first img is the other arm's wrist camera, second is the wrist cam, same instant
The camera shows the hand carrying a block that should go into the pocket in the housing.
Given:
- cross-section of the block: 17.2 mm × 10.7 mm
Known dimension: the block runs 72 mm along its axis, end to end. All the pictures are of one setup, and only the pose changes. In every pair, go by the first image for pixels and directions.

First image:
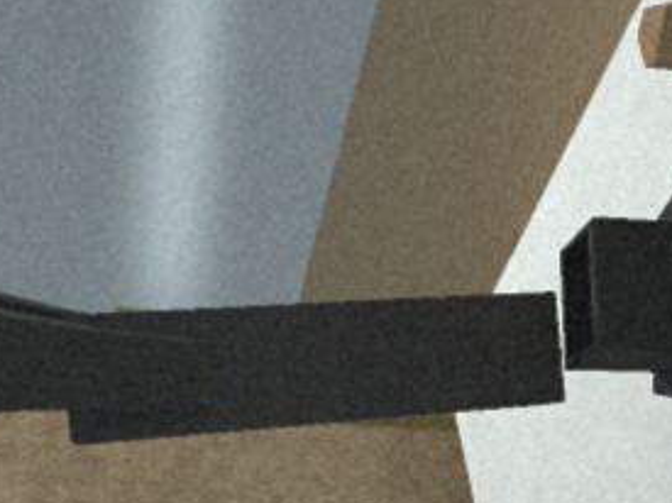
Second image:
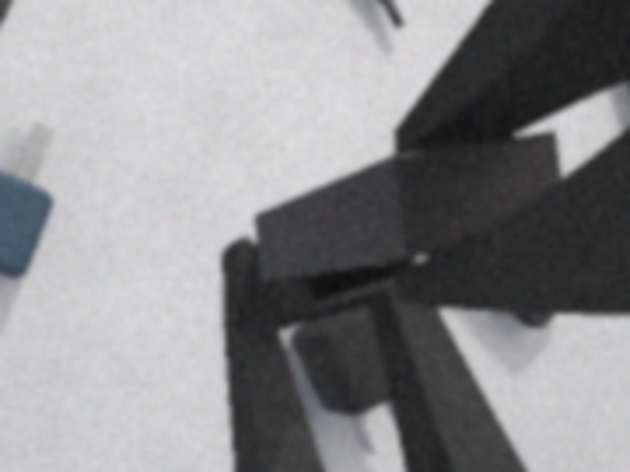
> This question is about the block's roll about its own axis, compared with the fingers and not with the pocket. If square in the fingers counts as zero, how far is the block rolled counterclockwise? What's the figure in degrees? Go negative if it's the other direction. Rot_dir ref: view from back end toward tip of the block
10
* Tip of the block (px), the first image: [547, 350]

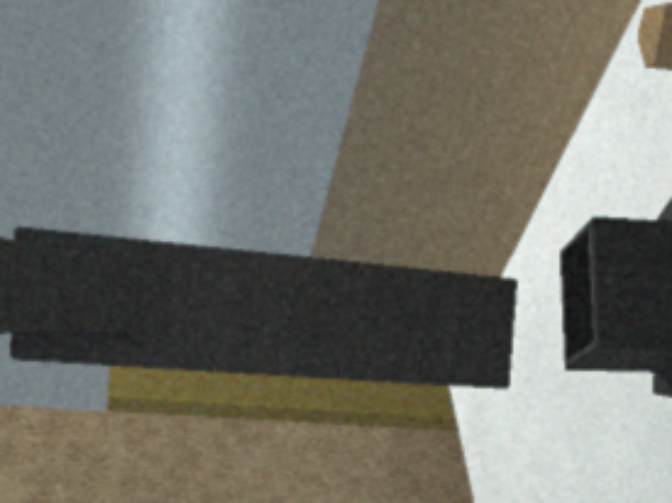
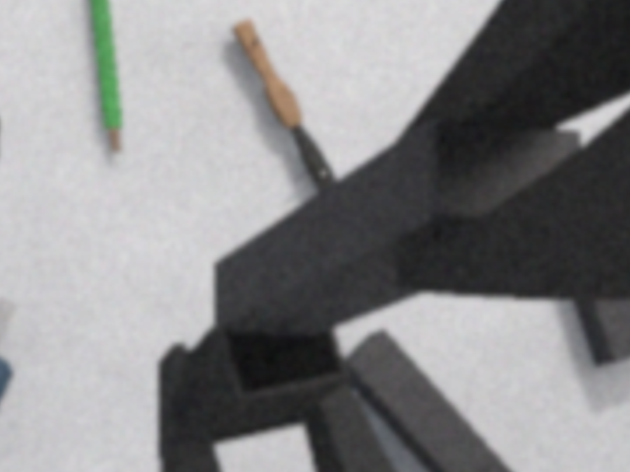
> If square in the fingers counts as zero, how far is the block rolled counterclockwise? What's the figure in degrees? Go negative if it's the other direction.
0
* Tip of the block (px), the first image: [500, 334]

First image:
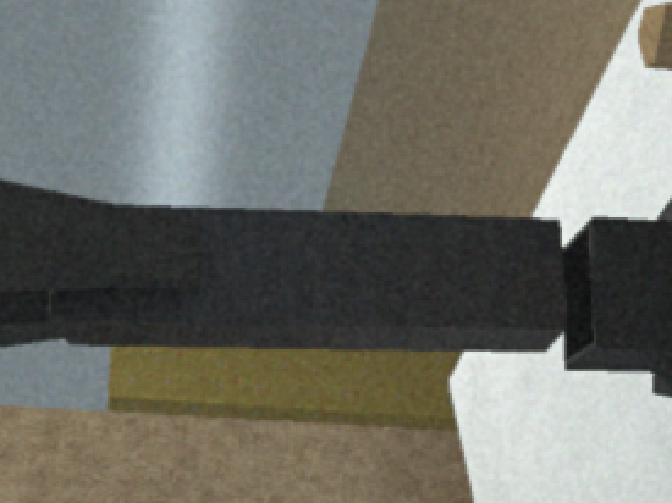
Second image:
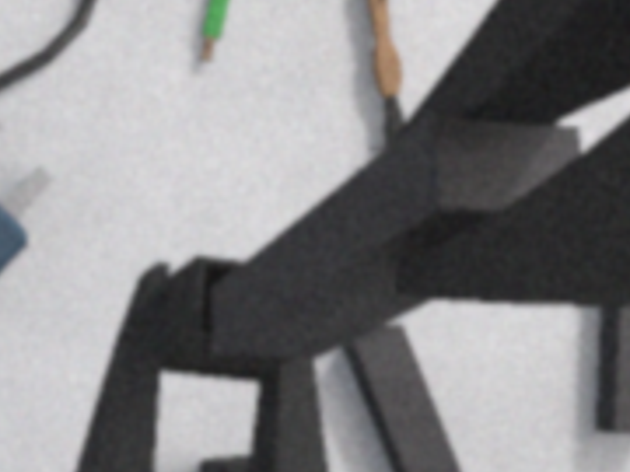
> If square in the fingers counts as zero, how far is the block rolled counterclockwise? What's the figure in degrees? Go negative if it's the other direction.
0
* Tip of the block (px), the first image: [555, 287]

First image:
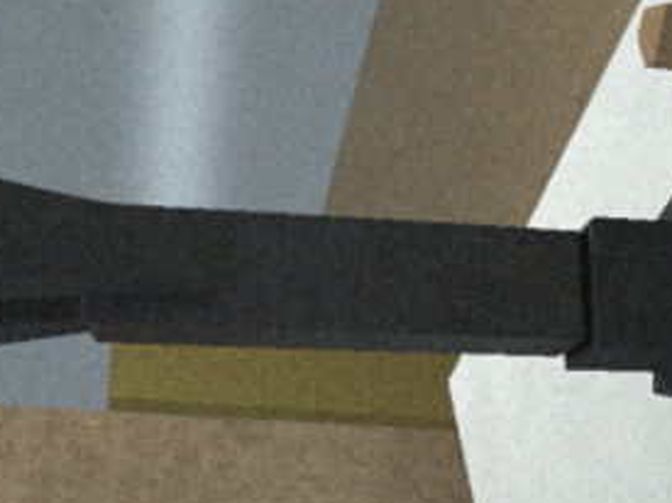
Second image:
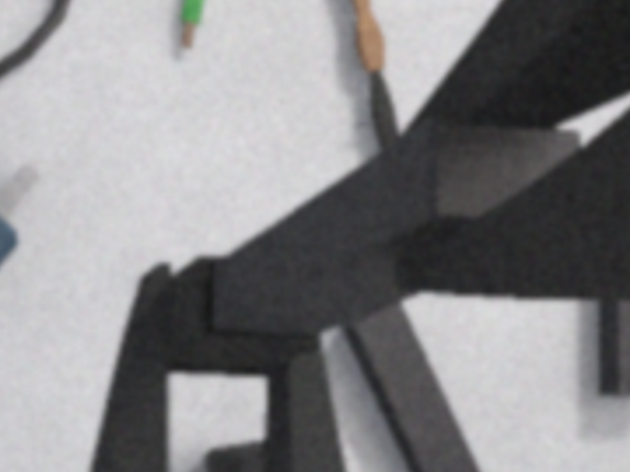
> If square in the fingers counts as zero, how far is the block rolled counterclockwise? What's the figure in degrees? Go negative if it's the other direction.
0
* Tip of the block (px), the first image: [570, 295]

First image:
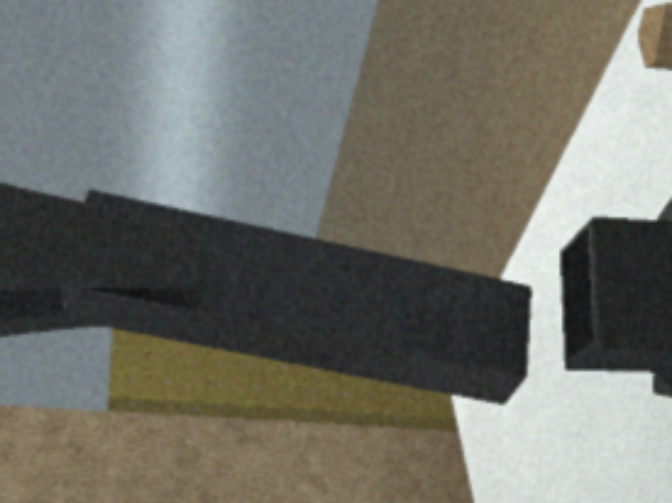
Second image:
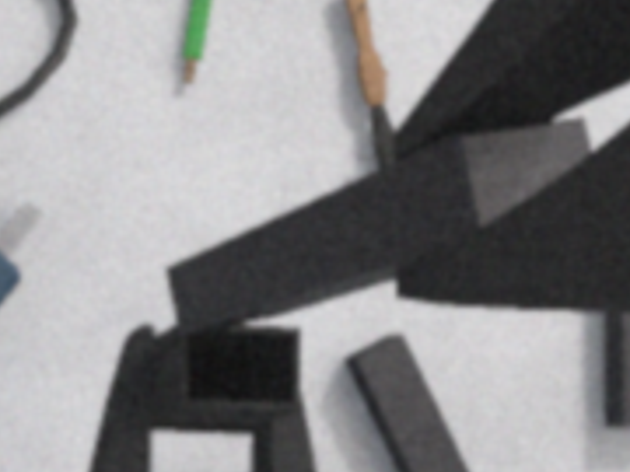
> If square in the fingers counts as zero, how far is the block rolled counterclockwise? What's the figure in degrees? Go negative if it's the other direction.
14
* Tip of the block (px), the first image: [520, 346]

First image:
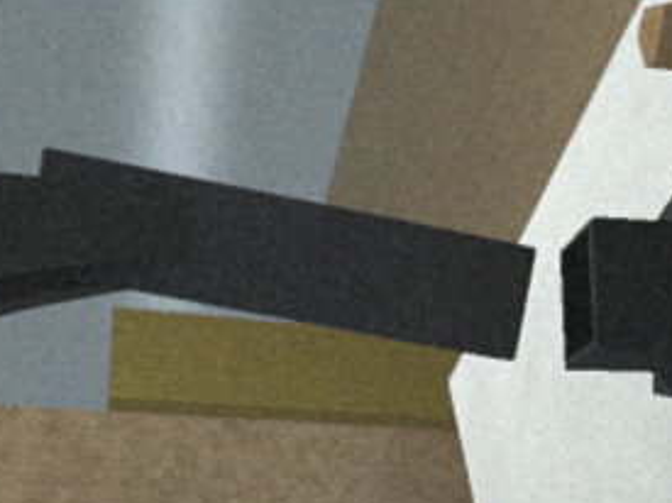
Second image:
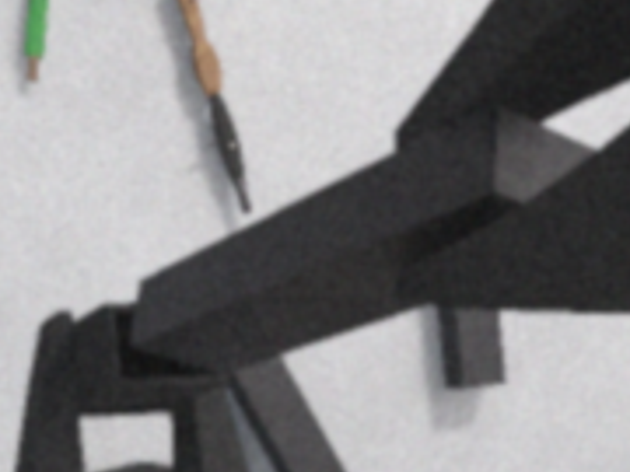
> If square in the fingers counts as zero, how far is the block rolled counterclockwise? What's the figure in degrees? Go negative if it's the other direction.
-11
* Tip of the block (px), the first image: [519, 306]
